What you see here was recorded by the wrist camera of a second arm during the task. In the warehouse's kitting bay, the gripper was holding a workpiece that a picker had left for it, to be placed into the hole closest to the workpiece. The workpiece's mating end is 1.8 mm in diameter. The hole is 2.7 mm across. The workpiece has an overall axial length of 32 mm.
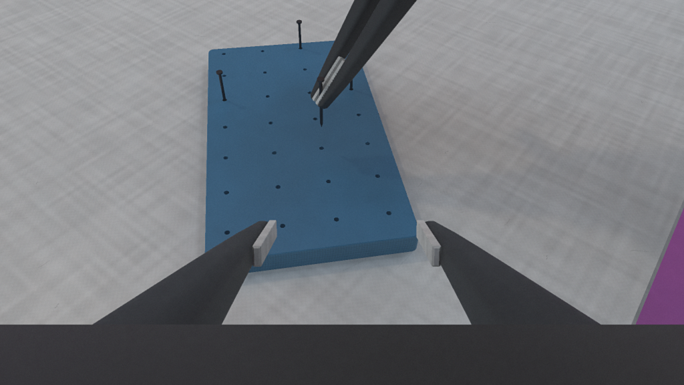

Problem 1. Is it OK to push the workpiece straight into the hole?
Yes. It's lined up and straight, so push it straight in.

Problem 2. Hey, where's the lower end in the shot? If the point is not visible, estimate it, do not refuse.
(321, 126)

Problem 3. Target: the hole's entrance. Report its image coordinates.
(321, 148)

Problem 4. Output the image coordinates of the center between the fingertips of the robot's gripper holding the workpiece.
(317, 103)

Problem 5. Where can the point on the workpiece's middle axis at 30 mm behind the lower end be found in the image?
(320, 81)

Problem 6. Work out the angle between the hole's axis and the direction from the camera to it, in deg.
48.3°

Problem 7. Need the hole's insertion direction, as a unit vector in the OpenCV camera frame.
[-0.02, 0.68, 0.73]

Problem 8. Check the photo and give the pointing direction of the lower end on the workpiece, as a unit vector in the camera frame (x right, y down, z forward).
[-0.02, 0.68, 0.73]

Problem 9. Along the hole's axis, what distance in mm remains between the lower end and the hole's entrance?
15.9 mm

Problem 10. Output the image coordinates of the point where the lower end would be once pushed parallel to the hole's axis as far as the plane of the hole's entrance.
(321, 147)
